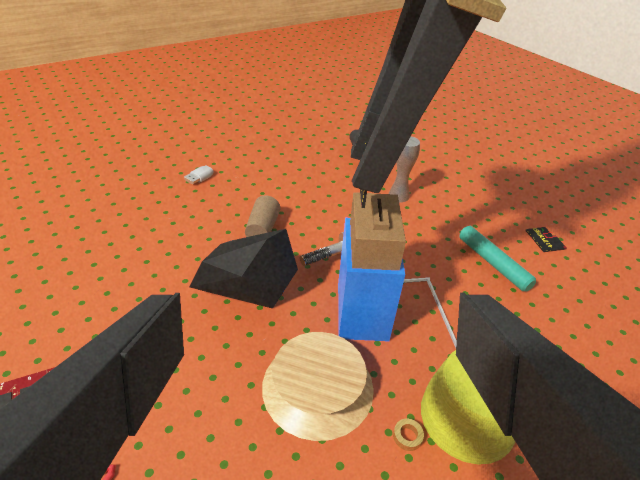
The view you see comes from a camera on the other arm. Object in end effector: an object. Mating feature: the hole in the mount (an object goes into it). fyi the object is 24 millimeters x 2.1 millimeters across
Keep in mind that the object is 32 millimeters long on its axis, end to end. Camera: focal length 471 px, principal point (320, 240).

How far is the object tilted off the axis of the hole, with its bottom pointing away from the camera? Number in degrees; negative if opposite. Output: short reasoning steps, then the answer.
If it were straight, the object would be seen about 55° from end-on
It's seen about 57° from end-on
Its rear end leans 57 - 55 = 2° away from the camera, so its bottom points towards the camera
=> -2
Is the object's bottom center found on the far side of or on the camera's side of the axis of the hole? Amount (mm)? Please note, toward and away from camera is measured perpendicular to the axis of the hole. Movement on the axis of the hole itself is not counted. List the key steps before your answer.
Bottom at (362, 197), hole at (380, 209)
Gap along the axis ≈ 9.6 mm
Pushed straight in, it lands at (360, 209)
Its miss has a component of 2.7 px towards the camera
Scale that way ≈ 0.93 px/mm
Offset = 2.7 / 0.93 = 2.9 mm
=> 2.9 mm to the camera's side
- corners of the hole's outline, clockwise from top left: (377, 198), (380, 198), (383, 221), (379, 221)
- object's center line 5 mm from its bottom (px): (363, 190)
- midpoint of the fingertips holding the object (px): (363, 172)
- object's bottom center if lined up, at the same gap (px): (382, 197)
